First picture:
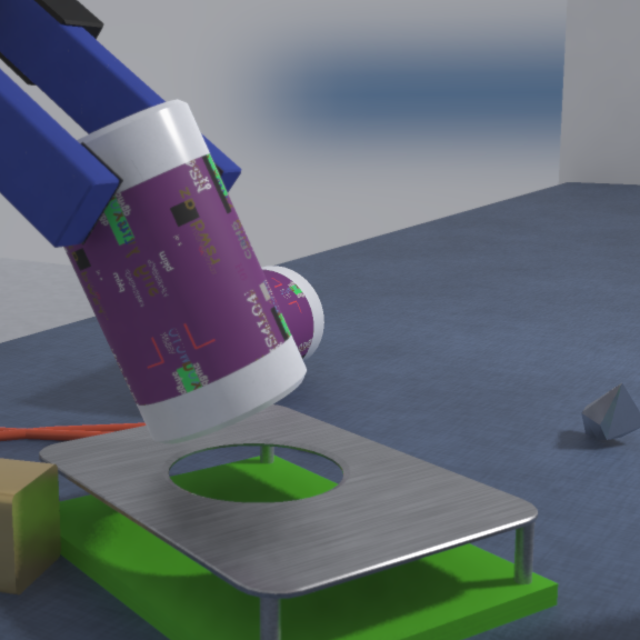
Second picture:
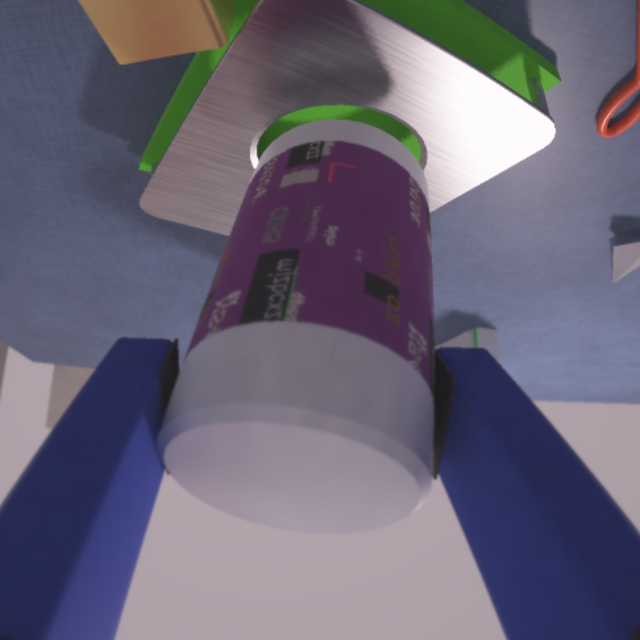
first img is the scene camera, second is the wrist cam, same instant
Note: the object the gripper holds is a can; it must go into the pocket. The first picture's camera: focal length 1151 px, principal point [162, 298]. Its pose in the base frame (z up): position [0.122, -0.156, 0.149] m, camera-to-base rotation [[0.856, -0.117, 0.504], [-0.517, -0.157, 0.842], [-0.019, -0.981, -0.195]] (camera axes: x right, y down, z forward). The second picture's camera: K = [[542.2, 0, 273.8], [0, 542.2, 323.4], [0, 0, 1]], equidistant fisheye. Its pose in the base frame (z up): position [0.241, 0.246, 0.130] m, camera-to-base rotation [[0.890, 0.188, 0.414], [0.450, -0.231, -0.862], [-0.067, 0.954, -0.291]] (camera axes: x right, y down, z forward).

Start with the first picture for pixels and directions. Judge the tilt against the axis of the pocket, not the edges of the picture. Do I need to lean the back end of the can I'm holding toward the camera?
Yes.
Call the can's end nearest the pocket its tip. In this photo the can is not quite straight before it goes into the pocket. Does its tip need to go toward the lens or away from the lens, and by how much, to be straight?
Away from the lens, 5.0°
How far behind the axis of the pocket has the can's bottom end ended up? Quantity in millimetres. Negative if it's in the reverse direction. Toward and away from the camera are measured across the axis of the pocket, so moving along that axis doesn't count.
4
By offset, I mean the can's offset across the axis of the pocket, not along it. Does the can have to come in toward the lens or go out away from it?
in
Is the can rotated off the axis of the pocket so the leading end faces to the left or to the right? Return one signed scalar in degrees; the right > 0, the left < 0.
23.8
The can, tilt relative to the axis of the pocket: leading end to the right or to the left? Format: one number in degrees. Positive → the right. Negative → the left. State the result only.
23.8
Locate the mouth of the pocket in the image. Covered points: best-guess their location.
[255, 468]
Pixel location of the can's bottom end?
[231, 408]
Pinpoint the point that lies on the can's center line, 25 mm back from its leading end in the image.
[198, 335]
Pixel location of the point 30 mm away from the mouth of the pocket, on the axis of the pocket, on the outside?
[255, 374]
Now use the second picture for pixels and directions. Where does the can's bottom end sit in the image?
[340, 194]
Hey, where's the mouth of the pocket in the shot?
[338, 159]
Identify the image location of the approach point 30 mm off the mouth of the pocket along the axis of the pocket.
[337, 241]
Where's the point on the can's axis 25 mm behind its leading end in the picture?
[331, 248]
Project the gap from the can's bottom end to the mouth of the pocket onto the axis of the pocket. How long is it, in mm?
18 mm
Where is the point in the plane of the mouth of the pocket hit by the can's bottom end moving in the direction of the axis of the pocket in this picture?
[341, 145]
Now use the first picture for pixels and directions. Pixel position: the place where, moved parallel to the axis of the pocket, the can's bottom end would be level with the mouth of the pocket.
[231, 464]
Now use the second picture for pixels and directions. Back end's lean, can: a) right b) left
b
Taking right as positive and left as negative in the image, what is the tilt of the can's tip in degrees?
4.7°
